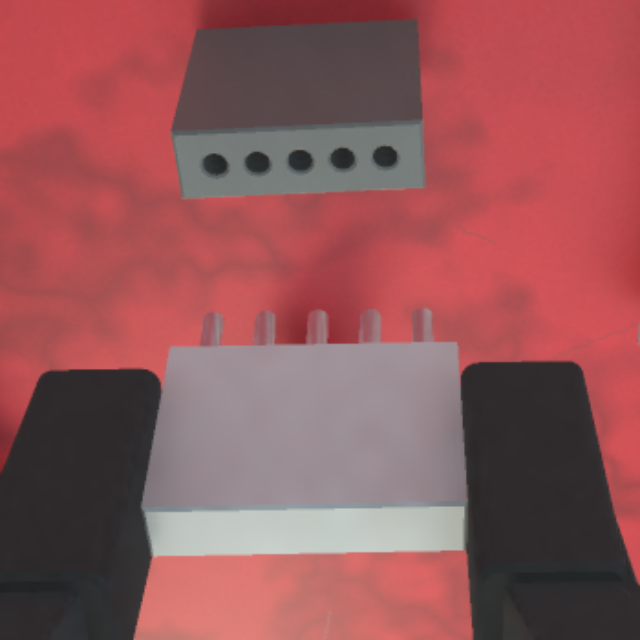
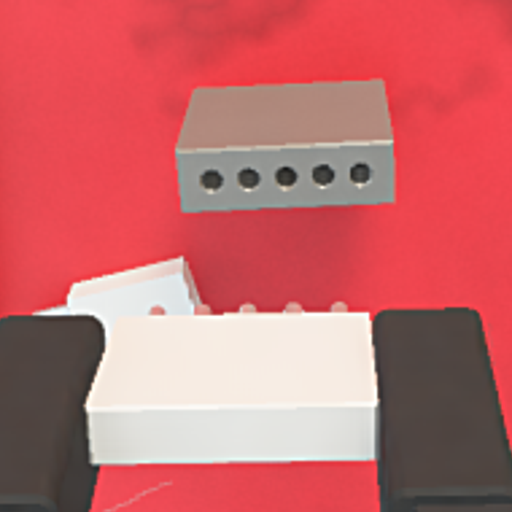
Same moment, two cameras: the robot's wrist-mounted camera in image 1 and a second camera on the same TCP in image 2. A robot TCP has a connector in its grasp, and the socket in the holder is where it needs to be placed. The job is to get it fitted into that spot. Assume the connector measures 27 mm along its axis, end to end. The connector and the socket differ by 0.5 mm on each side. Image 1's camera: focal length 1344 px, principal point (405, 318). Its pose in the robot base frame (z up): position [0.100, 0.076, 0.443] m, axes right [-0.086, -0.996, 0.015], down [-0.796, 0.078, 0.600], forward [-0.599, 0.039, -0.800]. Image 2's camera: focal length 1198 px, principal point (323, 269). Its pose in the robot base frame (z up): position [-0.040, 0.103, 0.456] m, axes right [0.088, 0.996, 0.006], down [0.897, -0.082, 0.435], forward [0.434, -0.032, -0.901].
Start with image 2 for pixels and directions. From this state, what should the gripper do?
Tilt the connector's tail end 3 degrees farther from the camera, pivoting on its leading end. Move the connector 3.3 mm right and 2.9 mm closer to the camera. Then guide it straight in.
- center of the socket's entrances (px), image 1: (299, 161)
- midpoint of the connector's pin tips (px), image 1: (318, 317)
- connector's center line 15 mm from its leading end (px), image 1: (312, 426)
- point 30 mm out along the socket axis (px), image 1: (285, 312)
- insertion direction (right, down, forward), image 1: [-0.02, -0.60, 0.80]
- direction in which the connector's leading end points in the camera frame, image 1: [-0.01, -0.65, 0.76]
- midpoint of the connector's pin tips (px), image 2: (248, 311)
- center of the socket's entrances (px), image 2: (286, 178)
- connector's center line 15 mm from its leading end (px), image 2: (240, 373)
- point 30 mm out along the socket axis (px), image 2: (280, 274)
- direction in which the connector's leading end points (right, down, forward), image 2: [-0.01, -0.38, 0.92]
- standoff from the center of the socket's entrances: 34.3 mm
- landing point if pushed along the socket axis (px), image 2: (260, 195)
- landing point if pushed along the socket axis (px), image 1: (329, 142)

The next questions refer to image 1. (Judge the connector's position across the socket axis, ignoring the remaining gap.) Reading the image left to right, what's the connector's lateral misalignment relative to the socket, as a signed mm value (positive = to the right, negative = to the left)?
+3.3 mm

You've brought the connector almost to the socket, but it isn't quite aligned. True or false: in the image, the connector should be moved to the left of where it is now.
True
